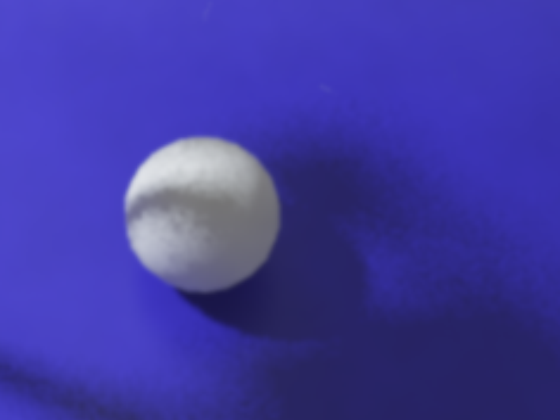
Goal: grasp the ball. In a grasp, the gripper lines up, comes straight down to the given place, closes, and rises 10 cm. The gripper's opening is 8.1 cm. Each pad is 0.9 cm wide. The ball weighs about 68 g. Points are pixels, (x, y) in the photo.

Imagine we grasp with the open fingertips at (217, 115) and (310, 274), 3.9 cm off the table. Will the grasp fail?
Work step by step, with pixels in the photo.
Way in: clear.
The fingers overlap it by 1.5 cm from their tips.
They meet a corner or a slope.
That's too steep for friction to hold.
Answer: Yes
